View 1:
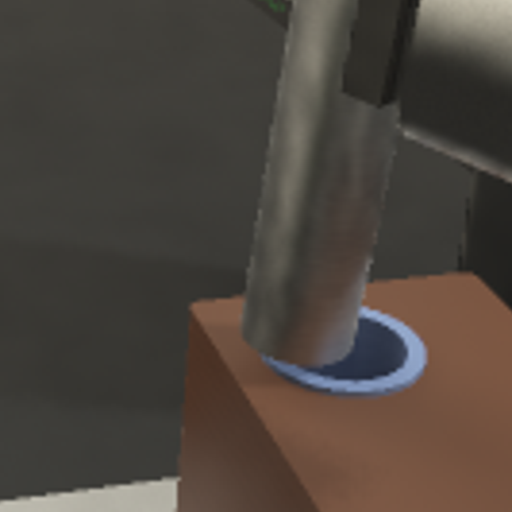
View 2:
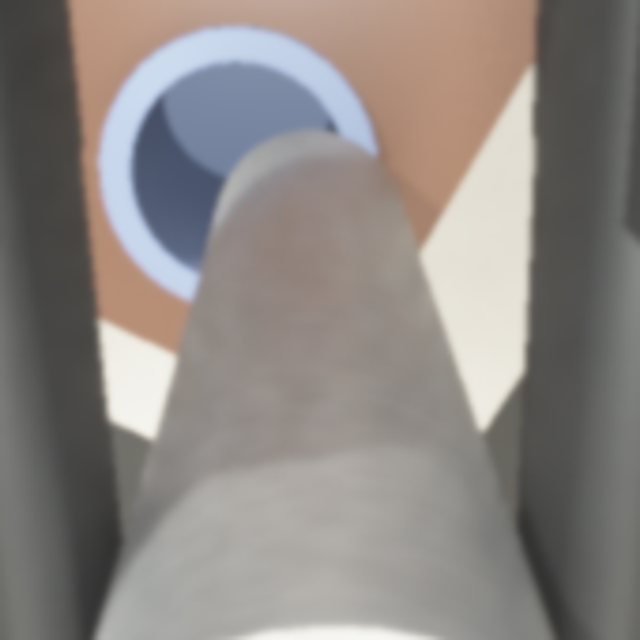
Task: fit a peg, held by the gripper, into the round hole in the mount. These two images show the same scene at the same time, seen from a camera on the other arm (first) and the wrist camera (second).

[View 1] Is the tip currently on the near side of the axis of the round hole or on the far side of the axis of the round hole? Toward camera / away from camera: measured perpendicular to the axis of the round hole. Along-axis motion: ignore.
Near side
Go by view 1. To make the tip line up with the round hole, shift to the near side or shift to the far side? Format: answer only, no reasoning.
Far side
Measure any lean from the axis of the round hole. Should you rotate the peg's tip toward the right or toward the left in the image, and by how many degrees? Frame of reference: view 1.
Toward the right, 4°
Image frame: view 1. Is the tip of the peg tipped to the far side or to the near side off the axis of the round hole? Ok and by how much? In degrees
1 degree to the far side
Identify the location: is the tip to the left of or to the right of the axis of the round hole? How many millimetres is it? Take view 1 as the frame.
8 mm left
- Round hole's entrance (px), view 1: [341, 345]
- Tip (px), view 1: [296, 333]
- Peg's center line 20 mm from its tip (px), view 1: [314, 234]
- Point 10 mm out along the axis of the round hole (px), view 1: [347, 295]
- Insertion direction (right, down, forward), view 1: [0.00, 0.88, 0.47]
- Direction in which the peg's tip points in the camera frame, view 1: [-0.06, 0.86, 0.51]
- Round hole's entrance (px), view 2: [239, 177]
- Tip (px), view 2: [310, 228]
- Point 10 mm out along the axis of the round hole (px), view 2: [237, 201]
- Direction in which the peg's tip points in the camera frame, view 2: [-0.03, -0.46, 0.89]
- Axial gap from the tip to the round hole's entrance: 3 mm
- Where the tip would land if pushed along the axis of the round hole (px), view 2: [310, 220]
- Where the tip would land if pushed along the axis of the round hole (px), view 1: [294, 349]
